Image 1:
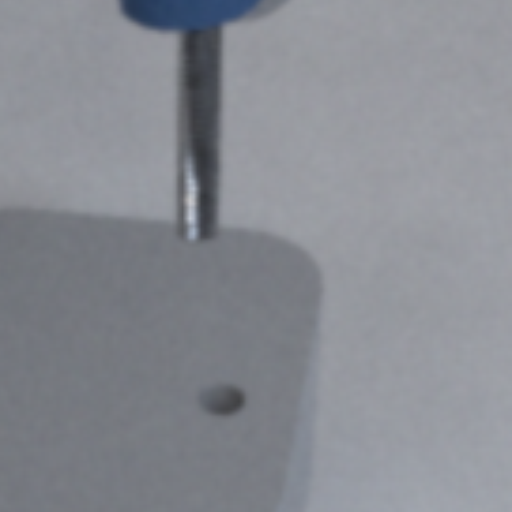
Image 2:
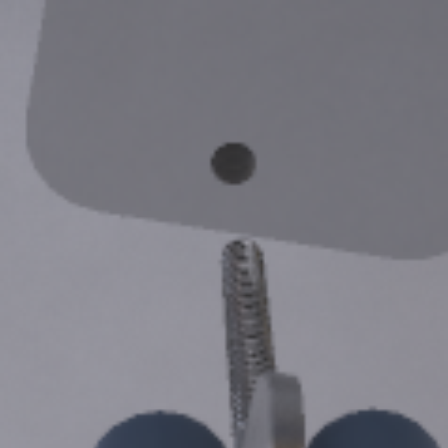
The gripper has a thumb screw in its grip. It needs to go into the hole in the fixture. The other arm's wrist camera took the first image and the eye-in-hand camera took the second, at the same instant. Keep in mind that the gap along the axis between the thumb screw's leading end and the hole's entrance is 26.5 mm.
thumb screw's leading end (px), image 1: [197, 232]
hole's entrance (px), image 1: [221, 399]
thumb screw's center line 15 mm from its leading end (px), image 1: [199, 127]
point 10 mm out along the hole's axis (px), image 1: [222, 338]
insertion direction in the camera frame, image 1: [0.04, 0.72, 0.70]
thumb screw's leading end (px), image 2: [242, 257]
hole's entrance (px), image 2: [233, 163]
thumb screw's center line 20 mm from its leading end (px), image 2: [252, 371]
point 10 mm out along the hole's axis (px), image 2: [237, 204]
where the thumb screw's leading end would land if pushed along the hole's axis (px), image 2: [231, 140]
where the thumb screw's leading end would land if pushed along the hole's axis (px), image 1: [195, 400]
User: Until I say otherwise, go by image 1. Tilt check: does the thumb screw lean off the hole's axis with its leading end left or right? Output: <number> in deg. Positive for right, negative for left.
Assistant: 0
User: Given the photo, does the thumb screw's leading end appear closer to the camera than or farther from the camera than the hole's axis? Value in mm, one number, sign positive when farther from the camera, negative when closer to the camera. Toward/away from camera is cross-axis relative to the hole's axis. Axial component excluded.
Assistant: -0.4
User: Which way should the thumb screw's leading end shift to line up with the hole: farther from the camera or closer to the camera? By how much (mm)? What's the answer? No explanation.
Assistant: 0.4 mm farther
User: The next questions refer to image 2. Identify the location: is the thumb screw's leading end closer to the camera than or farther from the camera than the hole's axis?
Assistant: closer
